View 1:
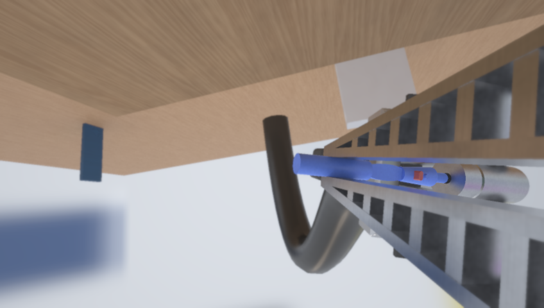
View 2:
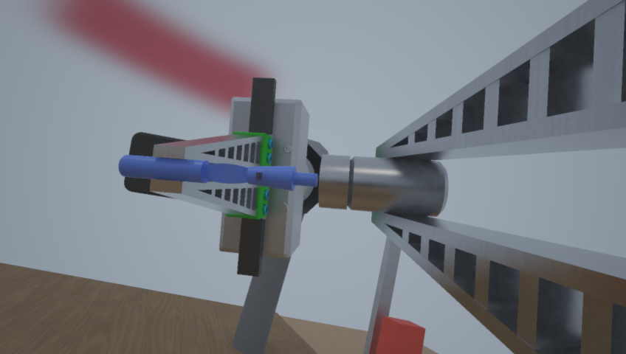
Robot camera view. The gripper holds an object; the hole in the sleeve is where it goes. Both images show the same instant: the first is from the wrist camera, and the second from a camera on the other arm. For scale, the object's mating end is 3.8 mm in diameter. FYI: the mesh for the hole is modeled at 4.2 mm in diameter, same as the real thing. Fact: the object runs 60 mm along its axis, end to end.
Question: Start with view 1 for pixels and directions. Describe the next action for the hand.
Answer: It's lined up and straight, so push it straight in.
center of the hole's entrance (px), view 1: [446, 178]
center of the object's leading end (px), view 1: [443, 178]
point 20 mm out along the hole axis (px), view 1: [402, 173]
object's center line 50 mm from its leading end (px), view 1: [324, 166]
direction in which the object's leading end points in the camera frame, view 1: [0.96, 0.11, 0.24]
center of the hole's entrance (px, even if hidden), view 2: [321, 180]
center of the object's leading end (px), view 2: [317, 180]
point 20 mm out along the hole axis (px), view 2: [254, 176]
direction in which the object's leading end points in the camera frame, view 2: [0.99, 0.07, -0.12]
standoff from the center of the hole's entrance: 1.3 mm
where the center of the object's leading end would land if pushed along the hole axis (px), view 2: [321, 180]
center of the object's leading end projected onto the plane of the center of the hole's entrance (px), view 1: [446, 178]
